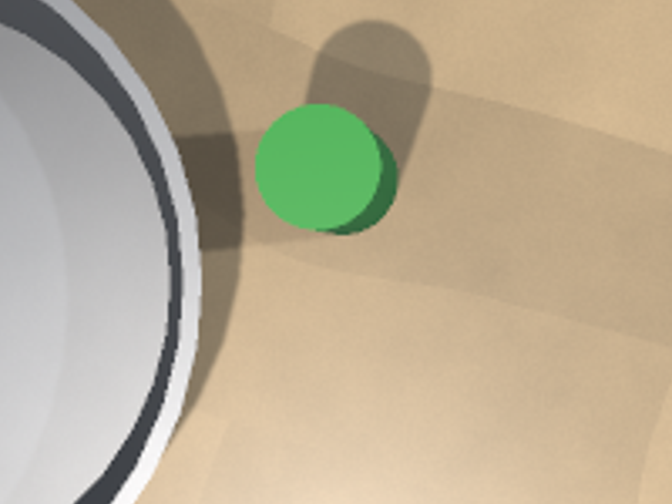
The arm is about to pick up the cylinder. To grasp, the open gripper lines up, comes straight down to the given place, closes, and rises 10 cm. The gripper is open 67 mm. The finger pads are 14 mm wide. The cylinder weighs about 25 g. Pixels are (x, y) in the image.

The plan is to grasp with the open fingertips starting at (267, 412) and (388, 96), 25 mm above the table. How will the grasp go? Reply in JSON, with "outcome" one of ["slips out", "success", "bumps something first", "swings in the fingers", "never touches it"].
{"outcome": "success"}
